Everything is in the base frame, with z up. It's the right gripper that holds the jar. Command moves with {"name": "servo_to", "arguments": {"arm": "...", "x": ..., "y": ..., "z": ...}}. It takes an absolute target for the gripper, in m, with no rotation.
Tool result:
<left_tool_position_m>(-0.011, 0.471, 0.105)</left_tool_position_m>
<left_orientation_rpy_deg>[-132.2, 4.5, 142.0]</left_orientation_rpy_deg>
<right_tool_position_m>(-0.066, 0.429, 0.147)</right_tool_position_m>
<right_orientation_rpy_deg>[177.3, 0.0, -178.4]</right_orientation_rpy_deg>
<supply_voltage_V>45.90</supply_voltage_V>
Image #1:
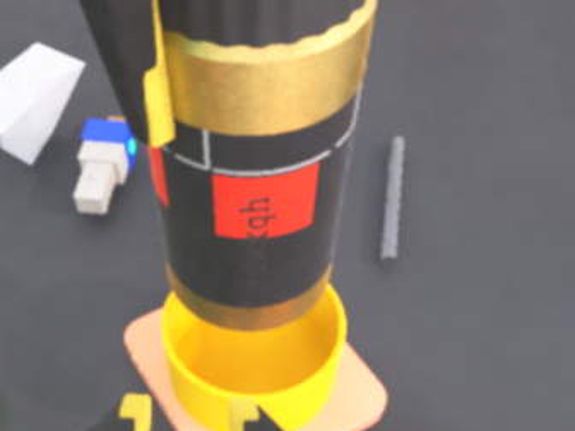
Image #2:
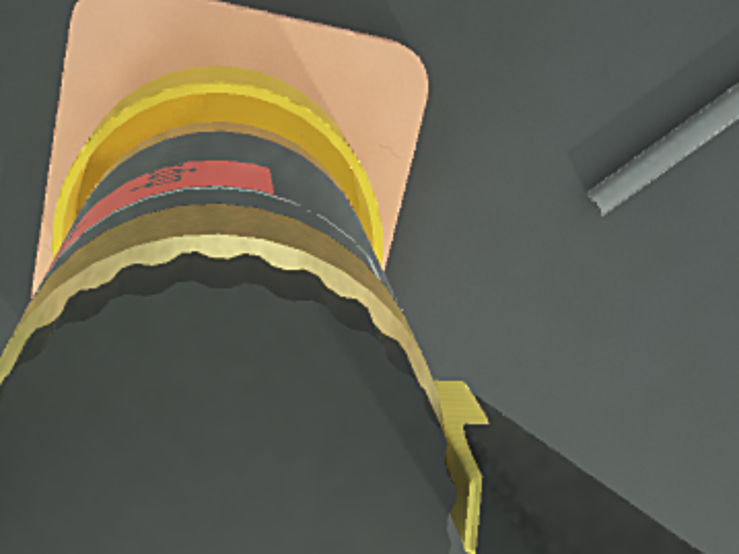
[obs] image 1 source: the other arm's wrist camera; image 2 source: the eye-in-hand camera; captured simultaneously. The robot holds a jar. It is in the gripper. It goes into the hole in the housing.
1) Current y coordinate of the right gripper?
0.429
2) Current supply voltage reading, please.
45.90 V
